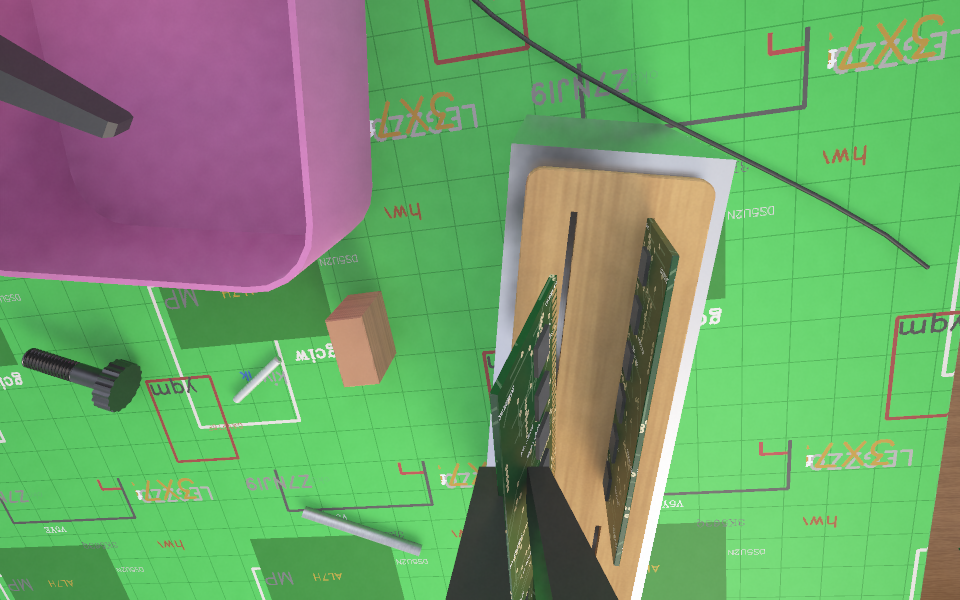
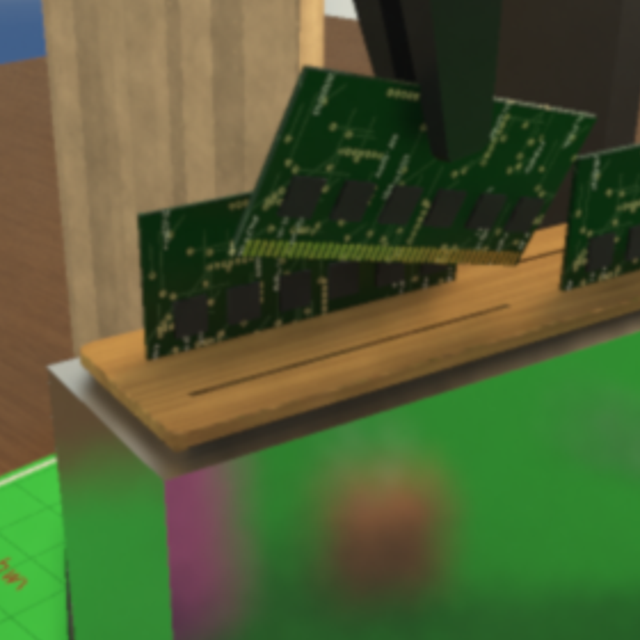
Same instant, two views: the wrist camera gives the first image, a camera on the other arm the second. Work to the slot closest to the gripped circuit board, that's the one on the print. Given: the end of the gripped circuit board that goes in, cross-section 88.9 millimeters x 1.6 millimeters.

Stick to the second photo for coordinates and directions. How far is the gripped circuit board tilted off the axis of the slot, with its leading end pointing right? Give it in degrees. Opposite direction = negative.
-21.6

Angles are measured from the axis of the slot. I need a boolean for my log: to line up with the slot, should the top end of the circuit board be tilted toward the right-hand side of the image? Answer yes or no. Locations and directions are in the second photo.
no

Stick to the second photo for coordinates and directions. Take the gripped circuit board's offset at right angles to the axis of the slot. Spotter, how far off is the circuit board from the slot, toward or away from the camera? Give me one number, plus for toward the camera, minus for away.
-3.0 mm

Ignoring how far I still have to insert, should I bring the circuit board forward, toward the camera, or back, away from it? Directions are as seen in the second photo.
I should bring it forward.

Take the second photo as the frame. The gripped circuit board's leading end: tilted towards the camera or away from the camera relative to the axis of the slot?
Away

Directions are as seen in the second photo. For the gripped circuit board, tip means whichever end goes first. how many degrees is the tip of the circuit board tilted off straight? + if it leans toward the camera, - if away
-1.7°

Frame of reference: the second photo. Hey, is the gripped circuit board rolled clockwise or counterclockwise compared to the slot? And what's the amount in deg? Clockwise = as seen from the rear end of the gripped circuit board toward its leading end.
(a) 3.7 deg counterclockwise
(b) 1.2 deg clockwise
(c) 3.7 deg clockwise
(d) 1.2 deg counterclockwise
a

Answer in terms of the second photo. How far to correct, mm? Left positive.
5.0 mm

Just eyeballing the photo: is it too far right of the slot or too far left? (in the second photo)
It's too far right.
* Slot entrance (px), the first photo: [556, 357]
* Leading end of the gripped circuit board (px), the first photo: [553, 409]
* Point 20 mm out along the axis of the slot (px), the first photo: [557, 390]
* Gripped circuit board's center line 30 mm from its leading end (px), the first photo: [518, 499]
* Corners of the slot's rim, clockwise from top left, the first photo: [570, 218], [577, 218], [546, 473], [539, 472]
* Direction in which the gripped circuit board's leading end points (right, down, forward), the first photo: [0.36, -0.57, 0.74]
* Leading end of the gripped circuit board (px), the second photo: [387, 260]
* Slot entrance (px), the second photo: [361, 346]
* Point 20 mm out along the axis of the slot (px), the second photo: [364, 264]
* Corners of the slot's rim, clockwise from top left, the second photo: [194, 391], [500, 305], [506, 308], [199, 395]
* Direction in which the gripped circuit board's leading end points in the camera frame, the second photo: [-0.34, 0.80, 0.50]
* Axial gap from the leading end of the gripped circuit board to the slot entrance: 20.1 mm
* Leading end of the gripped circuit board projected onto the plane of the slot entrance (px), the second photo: [383, 342]
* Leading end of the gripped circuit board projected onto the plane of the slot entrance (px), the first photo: [552, 373]
